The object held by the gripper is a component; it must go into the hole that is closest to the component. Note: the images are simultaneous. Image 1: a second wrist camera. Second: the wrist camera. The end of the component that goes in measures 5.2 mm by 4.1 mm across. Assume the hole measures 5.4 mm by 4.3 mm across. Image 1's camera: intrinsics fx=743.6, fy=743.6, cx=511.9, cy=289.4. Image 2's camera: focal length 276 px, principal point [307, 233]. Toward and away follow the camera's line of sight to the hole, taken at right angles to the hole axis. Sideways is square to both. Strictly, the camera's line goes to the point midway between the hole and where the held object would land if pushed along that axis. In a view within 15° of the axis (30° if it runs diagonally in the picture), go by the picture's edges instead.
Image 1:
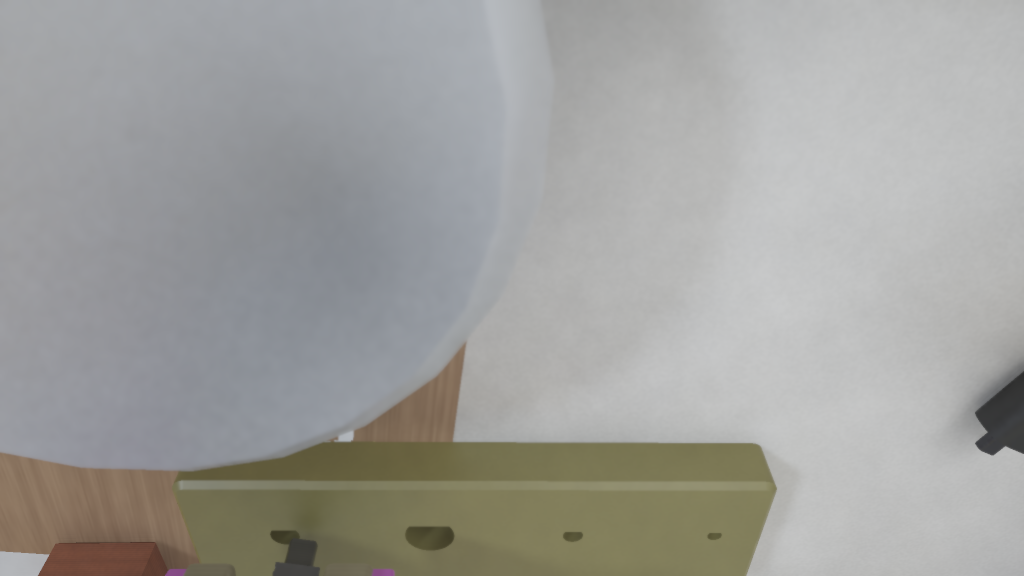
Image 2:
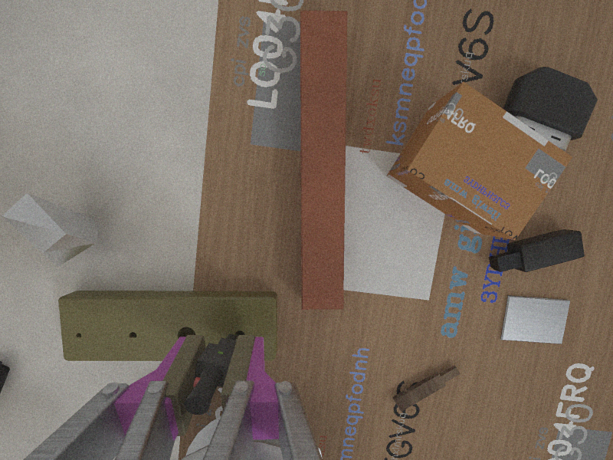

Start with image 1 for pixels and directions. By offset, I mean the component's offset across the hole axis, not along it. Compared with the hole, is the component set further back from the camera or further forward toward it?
Further forward
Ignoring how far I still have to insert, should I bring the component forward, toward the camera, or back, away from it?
I should bring it back.
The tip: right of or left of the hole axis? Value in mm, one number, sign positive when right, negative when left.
4
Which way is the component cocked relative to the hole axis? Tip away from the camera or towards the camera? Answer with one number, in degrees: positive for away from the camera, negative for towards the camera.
0
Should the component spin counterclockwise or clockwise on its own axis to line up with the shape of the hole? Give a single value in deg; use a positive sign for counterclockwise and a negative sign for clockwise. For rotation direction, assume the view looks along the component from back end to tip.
13
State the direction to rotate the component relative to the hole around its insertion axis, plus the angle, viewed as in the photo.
counterclockwise, 13°
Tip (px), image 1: [303, 544]
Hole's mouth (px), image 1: [285, 535]
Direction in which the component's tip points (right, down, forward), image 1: [-0.02, -0.59, 0.81]
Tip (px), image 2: [231, 338]
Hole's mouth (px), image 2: [239, 335]
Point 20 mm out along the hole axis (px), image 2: [229, 357]
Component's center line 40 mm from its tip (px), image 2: [203, 392]
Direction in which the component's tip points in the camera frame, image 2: [-0.02, -0.11, 0.99]
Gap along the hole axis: 2 mm
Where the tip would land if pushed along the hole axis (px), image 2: [232, 336]
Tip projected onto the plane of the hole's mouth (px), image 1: [306, 534]
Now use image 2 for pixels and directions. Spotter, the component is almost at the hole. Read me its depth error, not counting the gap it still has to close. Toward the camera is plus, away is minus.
-2 mm
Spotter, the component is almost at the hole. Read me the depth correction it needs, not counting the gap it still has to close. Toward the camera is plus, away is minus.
+2 mm
